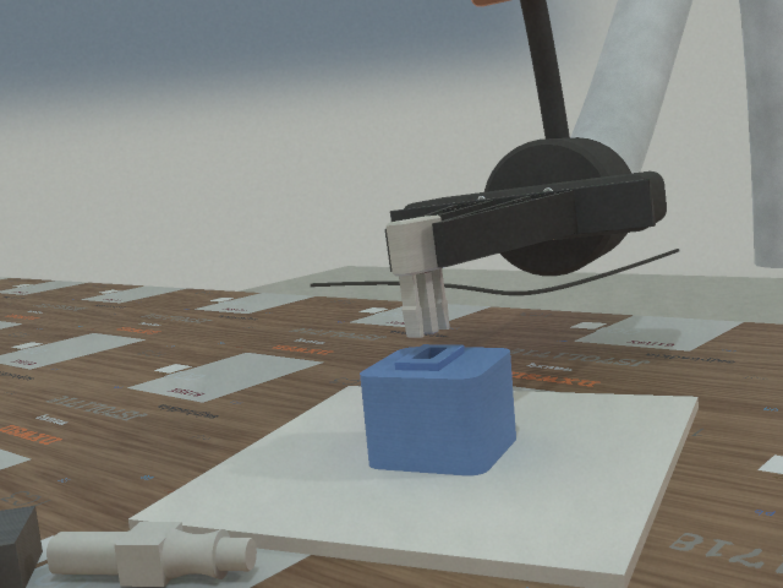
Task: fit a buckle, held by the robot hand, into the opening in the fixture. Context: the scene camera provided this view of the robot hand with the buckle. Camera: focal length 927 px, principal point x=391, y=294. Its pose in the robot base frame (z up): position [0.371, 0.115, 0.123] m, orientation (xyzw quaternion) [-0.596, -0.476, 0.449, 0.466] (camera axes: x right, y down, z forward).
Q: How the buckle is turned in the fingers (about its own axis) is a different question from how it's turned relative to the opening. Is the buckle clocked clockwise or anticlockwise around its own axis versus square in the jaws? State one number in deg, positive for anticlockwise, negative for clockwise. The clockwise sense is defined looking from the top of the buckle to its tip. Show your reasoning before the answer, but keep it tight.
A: Across its tip, its midline runs from x=413, y=337 to x=442, y=328
Square in the fingers, that would run from x=420, y=337 to x=436, y=328
So it's rolled about 21° clockwise
Final answer: -21
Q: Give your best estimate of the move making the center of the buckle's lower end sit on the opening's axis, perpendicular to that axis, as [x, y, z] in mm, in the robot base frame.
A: [0.2, -0.1, 0.0]
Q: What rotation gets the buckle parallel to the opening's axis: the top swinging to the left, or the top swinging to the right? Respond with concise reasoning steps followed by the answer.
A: Tip at x=428, y=332
30 mm back along its center line: x=418, y=253
If it were straight, that would be at x=421, y=253
The difference has a component of 3.6 px to the left
At about 2.7 px/mm, that's 3.6 / 2.7 = 1.3 mm
Its top leans asin(1.3 / 30) = 2° that way, so its tip points to the right
Final answer: Right
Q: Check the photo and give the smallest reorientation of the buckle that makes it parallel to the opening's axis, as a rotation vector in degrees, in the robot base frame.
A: [-2, 3, 0]
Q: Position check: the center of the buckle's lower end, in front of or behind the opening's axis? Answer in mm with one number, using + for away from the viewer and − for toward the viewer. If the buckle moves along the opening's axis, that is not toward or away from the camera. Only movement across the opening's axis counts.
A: 0.2
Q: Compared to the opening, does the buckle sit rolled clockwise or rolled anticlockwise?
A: Clockwise
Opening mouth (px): x=430, y=352
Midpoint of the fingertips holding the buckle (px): x=416, y=247
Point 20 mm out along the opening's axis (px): x=425, y=300
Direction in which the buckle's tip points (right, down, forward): [0.13, 0.98, 0.12]
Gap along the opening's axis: 7.6 mm
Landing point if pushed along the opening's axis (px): x=430, y=352
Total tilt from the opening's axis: 4°
